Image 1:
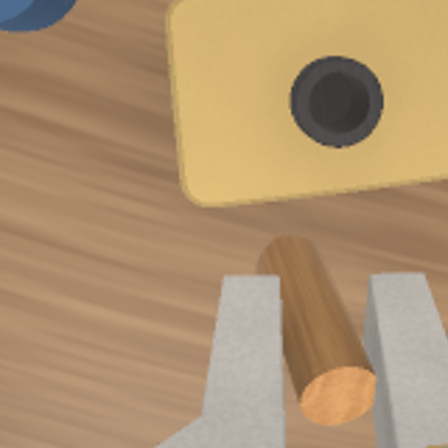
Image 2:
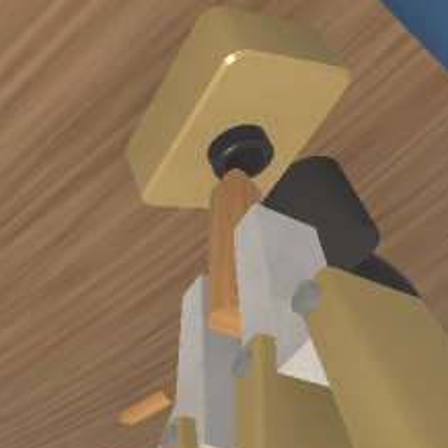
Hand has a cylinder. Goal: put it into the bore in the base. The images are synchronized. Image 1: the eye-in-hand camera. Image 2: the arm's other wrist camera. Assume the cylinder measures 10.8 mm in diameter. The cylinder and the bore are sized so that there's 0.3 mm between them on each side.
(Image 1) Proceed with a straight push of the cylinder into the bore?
Not yet. Tilt the cylinder's tail end 5° left and 20° up in the image, pivoting on its tip. Shift the cylinder 13 mm right and 21 mm up in the image. Then push it straight in.

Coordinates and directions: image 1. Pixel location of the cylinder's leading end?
(281, 242)

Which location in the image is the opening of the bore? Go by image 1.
(339, 102)

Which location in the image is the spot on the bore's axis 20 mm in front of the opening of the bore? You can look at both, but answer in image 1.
(363, 114)

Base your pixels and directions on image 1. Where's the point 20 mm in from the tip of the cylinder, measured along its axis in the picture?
(309, 317)

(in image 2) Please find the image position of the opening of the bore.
(244, 162)

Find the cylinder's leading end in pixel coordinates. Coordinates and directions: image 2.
(235, 174)

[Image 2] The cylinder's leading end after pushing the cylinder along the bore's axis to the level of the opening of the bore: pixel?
(207, 113)

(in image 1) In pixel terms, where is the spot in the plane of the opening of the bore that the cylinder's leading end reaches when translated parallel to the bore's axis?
(268, 217)

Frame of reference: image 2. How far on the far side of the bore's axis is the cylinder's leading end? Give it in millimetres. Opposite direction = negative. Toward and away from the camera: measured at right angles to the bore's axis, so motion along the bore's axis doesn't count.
-25

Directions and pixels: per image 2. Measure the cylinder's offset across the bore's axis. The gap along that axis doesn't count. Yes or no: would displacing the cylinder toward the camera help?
No

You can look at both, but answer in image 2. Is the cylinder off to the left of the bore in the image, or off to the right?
It's off to the left.

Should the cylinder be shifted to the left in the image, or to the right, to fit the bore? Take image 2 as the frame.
It should be shifted to the right.
